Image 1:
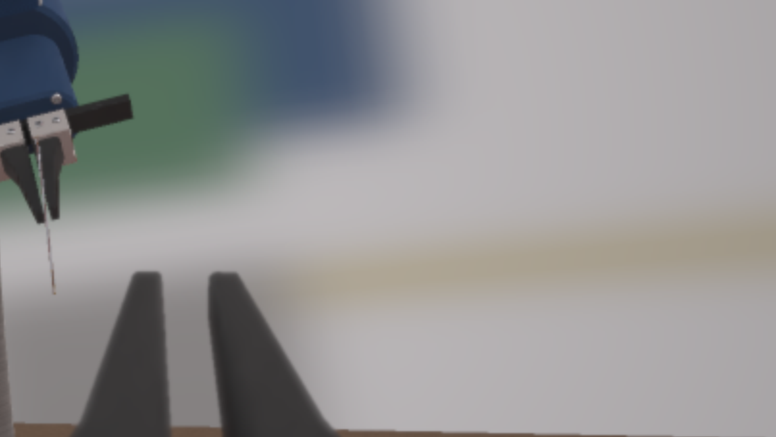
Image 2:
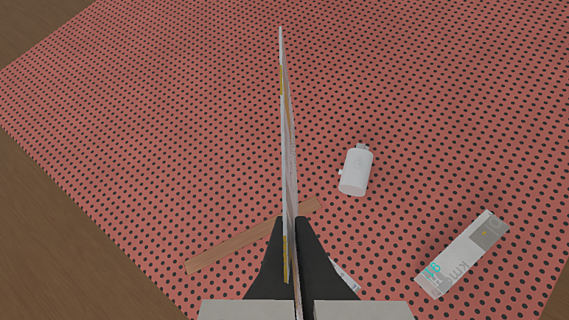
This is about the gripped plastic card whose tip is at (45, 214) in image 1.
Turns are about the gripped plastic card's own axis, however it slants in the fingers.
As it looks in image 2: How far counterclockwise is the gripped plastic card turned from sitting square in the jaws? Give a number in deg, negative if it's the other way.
8
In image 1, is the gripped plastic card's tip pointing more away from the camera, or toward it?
Toward
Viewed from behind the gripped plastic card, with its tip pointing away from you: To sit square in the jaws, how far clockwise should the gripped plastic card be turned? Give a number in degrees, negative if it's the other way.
8
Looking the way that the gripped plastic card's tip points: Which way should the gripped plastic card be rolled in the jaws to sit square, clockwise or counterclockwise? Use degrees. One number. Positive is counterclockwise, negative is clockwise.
-8
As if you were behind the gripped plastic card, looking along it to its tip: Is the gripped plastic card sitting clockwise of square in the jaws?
No
